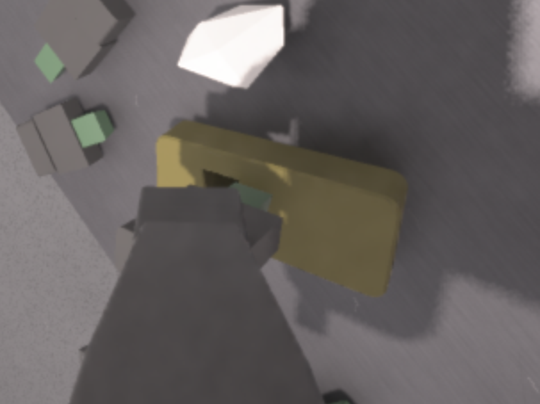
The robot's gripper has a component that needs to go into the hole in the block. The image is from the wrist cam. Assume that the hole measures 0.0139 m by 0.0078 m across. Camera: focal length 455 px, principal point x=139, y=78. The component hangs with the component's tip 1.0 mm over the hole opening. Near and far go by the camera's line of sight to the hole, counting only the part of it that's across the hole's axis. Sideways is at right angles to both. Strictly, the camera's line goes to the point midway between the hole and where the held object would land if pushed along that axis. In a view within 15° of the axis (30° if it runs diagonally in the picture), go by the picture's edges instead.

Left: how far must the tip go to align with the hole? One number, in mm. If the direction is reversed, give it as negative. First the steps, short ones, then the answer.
Tip at x=253, y=198, hole at x=219, y=184
Gap along the axis ≈ 1.0 mm
Pushed straight in, it lands at x=254, y=196
Its miss has a component of 33.9 px right
Scale that way ≈ 3.06 px/mm
Offset = 33.9 / 3.06 = 11.1 mm
Answer: 11.1
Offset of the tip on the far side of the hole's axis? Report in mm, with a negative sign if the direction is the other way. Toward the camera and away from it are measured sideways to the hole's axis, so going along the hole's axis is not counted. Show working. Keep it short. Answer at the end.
Tip at x=253, y=198, hole at x=219, y=184
Gap along the axis ≈ 1.0 mm
Pushed straight in, it lands at x=254, y=196
Its miss has a component of 14.2 px toward the camera
Scale that way ≈ 2.26 px/mm
Offset = 14.2 / 2.26 = 6.3 mm
Answer: -6.3
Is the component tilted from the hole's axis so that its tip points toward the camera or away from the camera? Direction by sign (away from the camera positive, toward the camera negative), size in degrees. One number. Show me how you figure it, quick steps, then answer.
If it were straight, the component would be seen about 39° from end-on
It's seen about 32° from end-on
Its tail end leans 39 - 32 = 7° toward the camera, so its tip points away from the camera
Answer: 7
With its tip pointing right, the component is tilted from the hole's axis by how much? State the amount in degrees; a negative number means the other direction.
7
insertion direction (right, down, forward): [0.58, -0.29, 0.76]
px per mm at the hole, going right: 3.0
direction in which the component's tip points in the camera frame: [0.62, -0.12, 0.78]
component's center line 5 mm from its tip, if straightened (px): x=247, y=205
